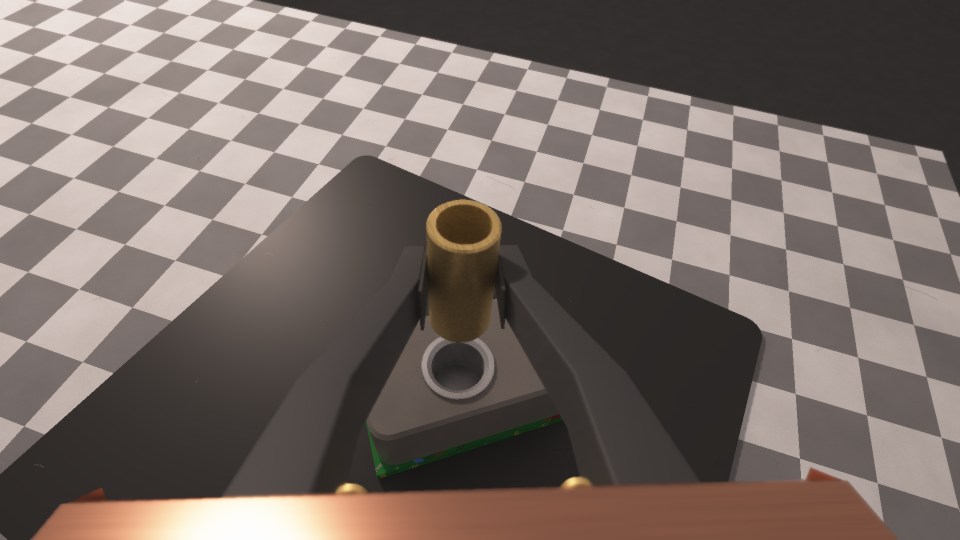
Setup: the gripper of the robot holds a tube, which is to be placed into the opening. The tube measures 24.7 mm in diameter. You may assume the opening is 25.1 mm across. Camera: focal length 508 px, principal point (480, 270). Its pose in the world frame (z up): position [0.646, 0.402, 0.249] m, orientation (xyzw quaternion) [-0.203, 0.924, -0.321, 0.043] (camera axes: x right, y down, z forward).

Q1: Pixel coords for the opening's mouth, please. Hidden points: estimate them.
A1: (458, 363)
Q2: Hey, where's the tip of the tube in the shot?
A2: (459, 316)
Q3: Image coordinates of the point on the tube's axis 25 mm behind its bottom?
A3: (461, 277)
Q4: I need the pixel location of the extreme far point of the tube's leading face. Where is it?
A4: (460, 292)
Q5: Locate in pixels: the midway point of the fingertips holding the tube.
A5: (461, 262)
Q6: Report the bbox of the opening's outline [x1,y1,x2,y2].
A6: [431, 340, 484, 388]
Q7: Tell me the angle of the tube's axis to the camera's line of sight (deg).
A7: 35
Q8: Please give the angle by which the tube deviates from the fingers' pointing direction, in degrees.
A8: 65
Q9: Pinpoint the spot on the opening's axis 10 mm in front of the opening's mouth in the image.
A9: (458, 353)
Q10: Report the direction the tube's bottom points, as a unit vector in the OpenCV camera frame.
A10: [-0.06, 0.64, 0.77]
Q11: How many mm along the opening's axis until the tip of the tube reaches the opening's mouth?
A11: 41.2 mm
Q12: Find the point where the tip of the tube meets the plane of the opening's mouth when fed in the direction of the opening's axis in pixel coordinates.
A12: (458, 363)
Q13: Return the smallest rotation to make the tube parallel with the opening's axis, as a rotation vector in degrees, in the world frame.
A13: [-2, -1, 0]
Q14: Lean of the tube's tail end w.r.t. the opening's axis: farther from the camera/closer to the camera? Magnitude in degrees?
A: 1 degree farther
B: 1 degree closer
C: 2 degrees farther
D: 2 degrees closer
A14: C
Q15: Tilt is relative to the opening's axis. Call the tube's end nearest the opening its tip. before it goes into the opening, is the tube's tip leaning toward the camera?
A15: yes
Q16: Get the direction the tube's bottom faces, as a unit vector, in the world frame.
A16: [-0.01, 0.04, -1.00]
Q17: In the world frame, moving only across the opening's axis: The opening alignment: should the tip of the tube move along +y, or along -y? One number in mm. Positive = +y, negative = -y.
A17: 0.0
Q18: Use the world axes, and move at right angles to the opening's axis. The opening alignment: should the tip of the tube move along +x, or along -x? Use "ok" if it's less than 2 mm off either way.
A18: ok
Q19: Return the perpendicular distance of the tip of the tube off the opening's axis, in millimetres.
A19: 0.0
